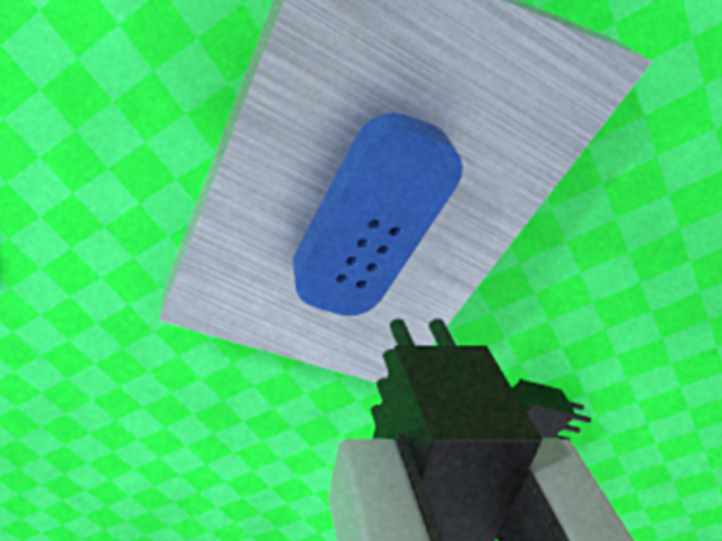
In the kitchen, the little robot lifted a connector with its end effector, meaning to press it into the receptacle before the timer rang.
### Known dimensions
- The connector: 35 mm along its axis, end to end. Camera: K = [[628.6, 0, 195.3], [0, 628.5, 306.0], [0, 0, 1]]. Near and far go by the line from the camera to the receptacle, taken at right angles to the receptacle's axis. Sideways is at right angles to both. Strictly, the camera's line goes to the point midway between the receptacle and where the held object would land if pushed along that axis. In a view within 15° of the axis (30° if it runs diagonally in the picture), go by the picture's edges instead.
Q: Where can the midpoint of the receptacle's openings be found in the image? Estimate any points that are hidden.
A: [367, 256]
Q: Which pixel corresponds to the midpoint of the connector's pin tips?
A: [405, 369]
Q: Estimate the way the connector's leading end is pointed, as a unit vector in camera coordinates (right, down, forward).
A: [0.00, -0.58, 0.81]
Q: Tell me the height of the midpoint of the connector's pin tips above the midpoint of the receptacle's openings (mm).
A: 88.0
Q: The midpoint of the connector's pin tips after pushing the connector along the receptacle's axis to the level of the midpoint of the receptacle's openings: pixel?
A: [347, 178]
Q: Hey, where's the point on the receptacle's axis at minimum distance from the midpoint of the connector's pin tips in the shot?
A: [427, 458]
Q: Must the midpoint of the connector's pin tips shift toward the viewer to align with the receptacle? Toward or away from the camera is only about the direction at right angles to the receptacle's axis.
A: no
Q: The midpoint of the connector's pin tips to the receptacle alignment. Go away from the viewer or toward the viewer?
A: away
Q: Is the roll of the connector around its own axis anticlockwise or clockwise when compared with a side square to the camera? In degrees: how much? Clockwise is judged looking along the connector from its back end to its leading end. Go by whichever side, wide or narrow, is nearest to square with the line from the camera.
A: 27° clockwise
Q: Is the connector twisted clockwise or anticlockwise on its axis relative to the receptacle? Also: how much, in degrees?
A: 18° anticlockwise
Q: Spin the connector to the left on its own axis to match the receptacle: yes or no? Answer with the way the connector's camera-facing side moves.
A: no
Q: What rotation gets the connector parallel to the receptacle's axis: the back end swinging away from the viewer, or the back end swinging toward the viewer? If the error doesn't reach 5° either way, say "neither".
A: neither
